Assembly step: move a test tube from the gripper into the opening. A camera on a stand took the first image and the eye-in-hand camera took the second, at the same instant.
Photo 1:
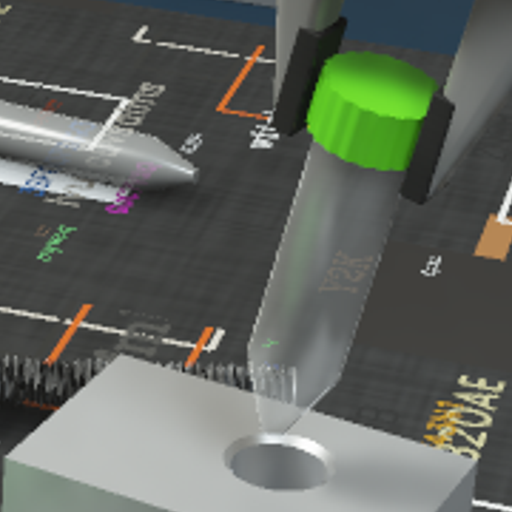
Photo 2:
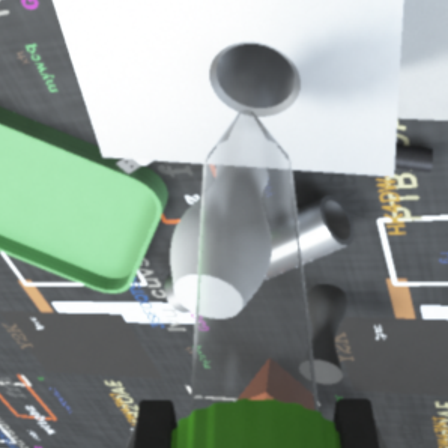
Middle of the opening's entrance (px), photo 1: (279, 461)
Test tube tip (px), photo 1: (272, 429)
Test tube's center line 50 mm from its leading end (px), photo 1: (328, 257)
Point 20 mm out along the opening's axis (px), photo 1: (286, 388)
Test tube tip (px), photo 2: (246, 117)
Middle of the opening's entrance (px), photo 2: (254, 80)
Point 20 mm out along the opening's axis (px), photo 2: (240, 125)
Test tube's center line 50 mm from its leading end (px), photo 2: (250, 270)
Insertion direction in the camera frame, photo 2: [0.22, -0.58, 0.79]
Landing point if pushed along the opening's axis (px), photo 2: (253, 93)
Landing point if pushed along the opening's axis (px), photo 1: (268, 469)
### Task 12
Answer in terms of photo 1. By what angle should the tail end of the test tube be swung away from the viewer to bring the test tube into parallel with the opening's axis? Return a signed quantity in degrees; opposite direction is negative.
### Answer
6
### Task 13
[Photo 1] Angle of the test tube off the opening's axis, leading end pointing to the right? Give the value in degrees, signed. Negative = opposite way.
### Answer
-10
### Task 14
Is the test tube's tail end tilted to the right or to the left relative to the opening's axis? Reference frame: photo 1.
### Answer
Right
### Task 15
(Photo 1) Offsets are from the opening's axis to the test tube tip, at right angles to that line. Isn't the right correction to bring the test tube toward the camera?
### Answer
No
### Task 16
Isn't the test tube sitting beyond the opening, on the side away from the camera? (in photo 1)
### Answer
No
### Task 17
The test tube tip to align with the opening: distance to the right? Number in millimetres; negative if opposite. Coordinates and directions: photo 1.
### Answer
2.4
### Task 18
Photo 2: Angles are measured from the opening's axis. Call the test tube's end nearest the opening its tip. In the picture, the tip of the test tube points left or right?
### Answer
left
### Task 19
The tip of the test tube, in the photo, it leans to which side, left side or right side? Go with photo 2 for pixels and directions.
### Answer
left
